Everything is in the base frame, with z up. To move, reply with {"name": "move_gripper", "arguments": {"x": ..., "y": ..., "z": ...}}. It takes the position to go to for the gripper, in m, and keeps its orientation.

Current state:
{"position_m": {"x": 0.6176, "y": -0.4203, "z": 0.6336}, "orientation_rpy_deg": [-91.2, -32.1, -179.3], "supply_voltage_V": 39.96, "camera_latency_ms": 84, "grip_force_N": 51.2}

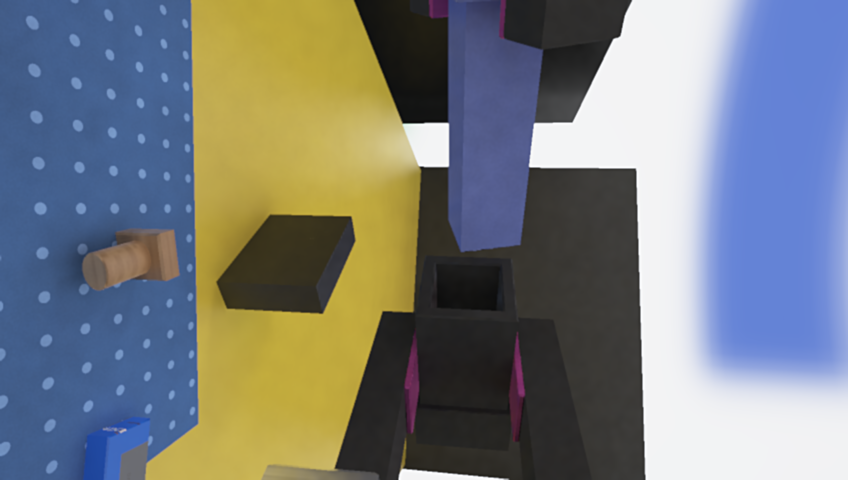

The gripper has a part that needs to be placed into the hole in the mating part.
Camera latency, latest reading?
84 ms
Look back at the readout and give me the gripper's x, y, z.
{"x": 0.6176, "y": -0.4203, "z": 0.6336}
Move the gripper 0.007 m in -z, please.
{"name": "move_gripper", "arguments": {"x": 0.6176, "y": -0.4203, "z": 0.6266}}
